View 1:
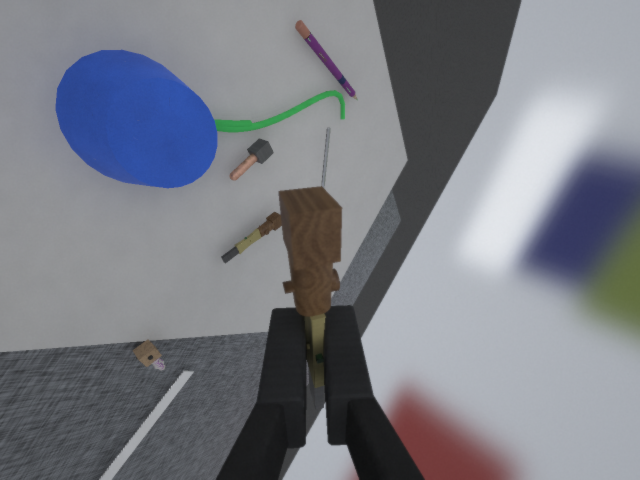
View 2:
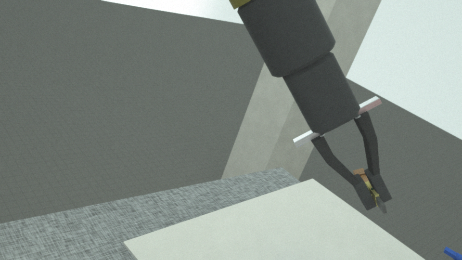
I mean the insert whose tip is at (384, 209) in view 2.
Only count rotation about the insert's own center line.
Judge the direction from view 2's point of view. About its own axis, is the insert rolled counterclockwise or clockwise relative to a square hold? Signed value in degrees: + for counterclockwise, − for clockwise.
-14

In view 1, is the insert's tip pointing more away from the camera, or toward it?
Away

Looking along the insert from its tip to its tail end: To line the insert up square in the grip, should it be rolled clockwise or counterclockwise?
Counterclockwise

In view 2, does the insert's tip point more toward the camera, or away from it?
Toward

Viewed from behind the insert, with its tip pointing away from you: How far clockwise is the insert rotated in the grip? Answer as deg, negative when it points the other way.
-14
